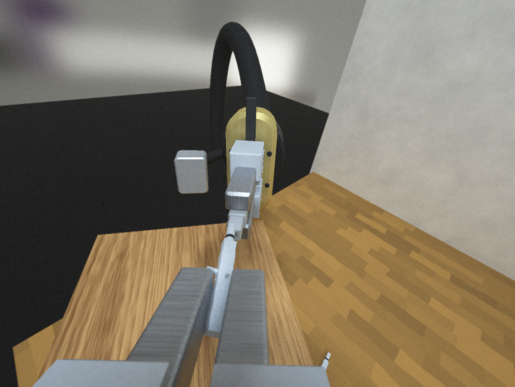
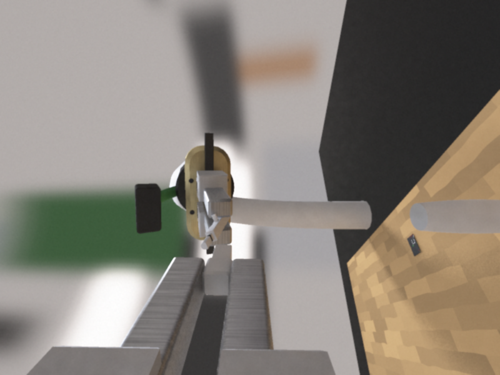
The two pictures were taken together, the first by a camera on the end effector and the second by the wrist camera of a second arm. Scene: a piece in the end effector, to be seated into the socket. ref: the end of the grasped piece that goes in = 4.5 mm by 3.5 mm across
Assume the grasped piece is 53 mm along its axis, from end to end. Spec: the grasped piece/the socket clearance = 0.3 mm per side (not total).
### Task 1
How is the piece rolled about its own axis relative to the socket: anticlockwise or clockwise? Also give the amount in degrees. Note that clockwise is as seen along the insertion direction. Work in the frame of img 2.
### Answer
Can't tell exactly from this view: probably between 34° clockwise and 4° clockwise. A closer look or another angle would help.
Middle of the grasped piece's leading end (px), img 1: (231, 225)
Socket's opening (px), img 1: (233, 235)
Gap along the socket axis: 4.8 mm
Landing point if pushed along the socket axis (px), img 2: (202, 251)
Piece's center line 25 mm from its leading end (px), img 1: (225, 265)
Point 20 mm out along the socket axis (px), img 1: (227, 261)

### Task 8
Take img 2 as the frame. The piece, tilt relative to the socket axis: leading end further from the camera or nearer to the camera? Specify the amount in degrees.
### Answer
1° nearer
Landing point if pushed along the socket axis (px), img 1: (233, 220)
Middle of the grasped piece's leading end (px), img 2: (204, 246)

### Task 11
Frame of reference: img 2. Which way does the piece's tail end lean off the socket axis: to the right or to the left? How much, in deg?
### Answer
7° right

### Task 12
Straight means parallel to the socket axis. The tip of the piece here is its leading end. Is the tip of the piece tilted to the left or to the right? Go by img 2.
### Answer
The tip is tilted to the left.
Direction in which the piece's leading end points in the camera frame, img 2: [-0.10, 0.19, -0.98]

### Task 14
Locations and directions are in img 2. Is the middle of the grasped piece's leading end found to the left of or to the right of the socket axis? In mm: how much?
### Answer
10.4 mm left

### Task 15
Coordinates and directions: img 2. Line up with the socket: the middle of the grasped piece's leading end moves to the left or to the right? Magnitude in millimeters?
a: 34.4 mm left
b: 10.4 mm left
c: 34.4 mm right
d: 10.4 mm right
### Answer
d
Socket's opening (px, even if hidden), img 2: (223, 251)
